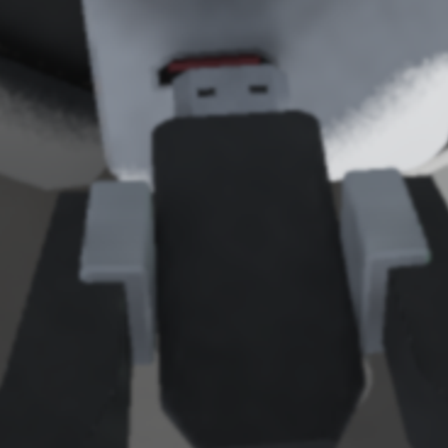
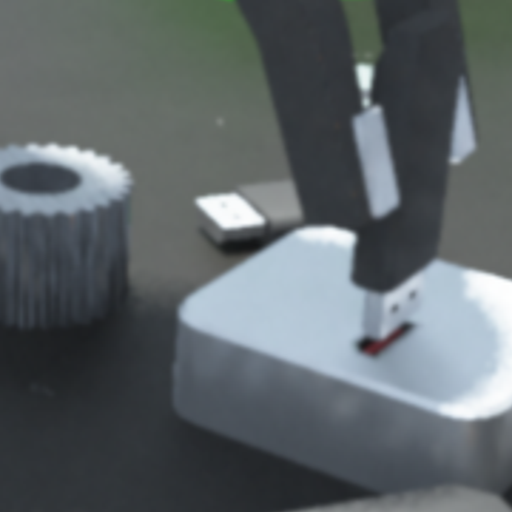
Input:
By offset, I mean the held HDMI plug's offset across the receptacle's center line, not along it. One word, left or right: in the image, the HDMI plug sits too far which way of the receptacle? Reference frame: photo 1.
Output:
right

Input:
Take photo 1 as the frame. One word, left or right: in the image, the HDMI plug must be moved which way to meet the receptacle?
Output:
left

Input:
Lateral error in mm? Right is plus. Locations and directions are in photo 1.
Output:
1.7 mm
